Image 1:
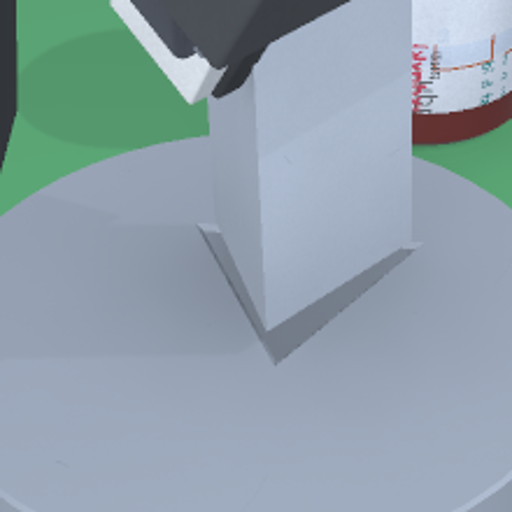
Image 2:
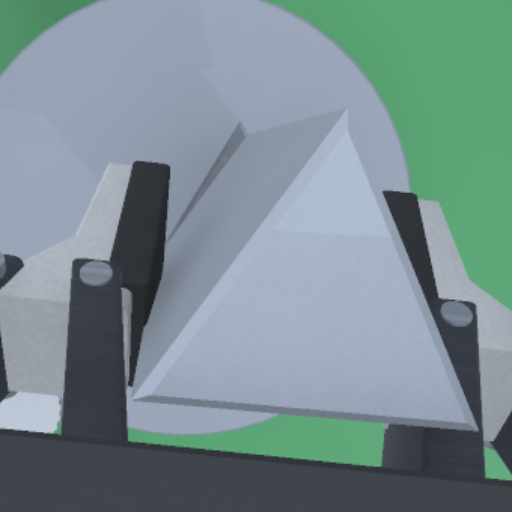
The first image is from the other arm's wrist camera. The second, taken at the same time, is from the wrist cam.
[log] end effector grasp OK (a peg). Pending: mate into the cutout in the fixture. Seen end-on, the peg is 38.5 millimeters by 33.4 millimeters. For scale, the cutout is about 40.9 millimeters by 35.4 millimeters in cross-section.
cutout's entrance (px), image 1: (298, 274)
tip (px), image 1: (298, 267)
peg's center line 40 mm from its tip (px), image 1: (290, 74)
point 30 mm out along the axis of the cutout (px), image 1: (296, 139)
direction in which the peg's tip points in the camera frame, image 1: [0.02, 0.90, 0.44]
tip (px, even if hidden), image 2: (237, 221)
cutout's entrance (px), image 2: (237, 220)
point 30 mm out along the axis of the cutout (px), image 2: (240, 242)
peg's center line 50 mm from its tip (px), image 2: (258, 245)
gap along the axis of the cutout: 2 mm
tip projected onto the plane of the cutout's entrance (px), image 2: (237, 220)
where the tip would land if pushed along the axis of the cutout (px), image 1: (298, 274)
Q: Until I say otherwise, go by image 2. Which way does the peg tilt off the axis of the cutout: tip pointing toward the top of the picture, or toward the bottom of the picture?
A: down
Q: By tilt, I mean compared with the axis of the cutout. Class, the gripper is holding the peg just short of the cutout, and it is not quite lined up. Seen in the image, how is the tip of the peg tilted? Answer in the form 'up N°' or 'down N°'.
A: down 4°
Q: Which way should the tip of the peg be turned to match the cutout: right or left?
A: Right
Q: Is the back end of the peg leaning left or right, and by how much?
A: Right, 3°
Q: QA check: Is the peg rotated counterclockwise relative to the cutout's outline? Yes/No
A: No
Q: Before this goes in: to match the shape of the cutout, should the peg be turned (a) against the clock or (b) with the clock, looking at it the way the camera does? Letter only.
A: a
